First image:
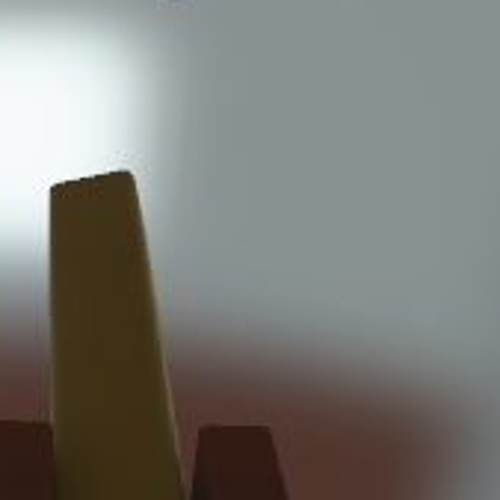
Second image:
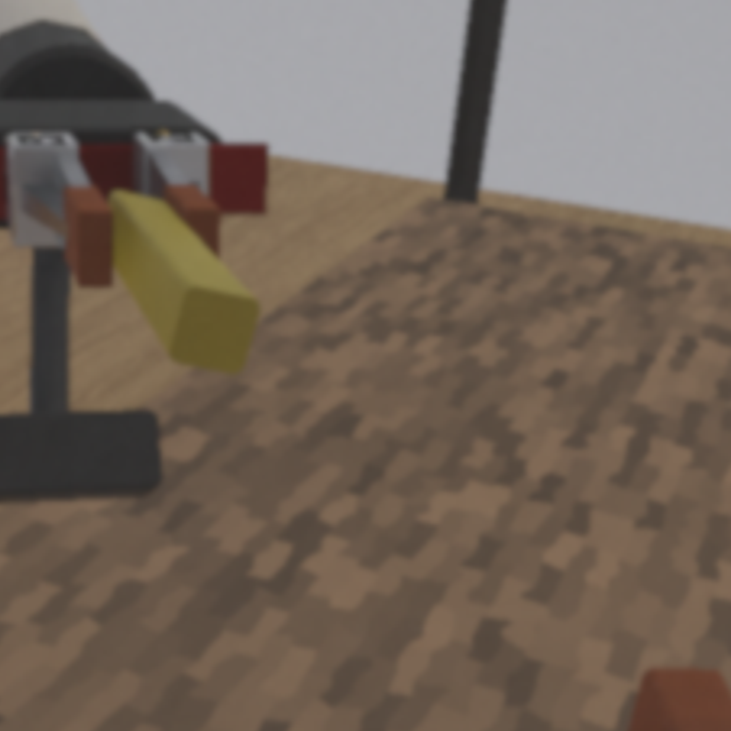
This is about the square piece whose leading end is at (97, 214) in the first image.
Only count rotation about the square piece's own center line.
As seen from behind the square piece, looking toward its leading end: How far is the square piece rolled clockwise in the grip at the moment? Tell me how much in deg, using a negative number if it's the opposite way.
-14
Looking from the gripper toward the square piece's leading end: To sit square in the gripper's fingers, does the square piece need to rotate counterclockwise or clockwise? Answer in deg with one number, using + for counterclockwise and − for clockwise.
-14
